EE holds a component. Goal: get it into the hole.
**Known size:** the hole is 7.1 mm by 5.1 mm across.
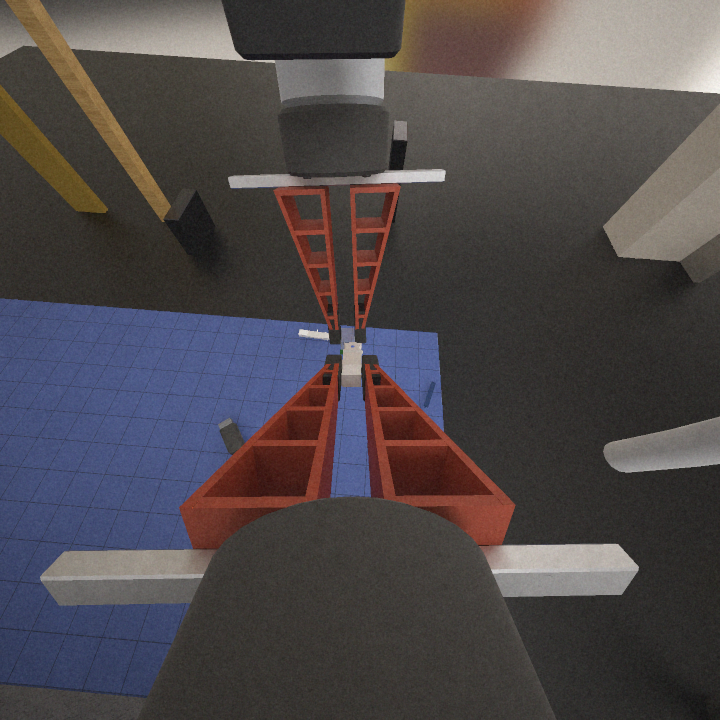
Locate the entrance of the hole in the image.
[347, 345]
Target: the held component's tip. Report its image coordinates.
[352, 344]
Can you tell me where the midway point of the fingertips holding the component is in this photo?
[351, 365]
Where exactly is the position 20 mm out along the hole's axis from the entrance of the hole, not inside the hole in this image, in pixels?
[347, 357]
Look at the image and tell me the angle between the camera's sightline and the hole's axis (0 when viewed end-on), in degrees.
29.6 deg
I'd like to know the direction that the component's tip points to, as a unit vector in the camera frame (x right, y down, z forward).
[-0.01, -0.33, 0.94]
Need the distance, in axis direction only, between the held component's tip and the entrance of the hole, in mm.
1.3 mm
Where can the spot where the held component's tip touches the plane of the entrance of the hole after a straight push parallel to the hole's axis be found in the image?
[352, 343]
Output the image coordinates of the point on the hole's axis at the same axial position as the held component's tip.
[347, 345]
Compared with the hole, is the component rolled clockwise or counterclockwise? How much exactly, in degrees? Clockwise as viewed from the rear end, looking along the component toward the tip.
Can't tell exactly from this view: probably between 25.0 deg clockwise and 10.0 deg counterclockwise. I'd look again from closer, or from another side.
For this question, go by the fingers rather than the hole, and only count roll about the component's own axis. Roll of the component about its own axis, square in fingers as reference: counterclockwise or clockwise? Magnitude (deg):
Hard to tell from this view: probably between 17.0 deg clockwise and 18.0 deg counterclockwise. A closer look or another angle would help.
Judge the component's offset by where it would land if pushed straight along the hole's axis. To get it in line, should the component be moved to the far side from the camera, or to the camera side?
To the far side from the camera, 1.6 mm.
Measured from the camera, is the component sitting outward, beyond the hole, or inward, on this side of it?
Inward
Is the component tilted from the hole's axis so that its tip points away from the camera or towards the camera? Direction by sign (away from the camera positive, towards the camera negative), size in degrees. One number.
13.4
